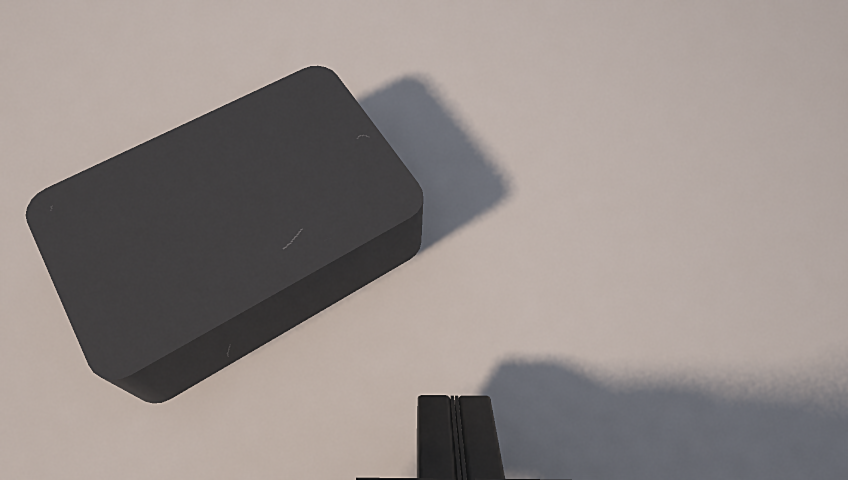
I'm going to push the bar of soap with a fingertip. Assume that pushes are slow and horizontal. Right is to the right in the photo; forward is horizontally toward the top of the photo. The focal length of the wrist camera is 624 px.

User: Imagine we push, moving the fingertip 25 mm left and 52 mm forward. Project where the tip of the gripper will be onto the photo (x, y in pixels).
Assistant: (353, 218)

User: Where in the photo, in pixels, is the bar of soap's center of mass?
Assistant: (240, 226)

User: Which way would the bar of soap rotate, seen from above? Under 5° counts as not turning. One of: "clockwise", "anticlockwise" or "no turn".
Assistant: anticlockwise

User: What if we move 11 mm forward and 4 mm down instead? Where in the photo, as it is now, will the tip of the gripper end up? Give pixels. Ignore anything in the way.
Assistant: (450, 376)

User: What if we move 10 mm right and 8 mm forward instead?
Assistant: (493, 385)

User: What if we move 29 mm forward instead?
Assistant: (450, 302)
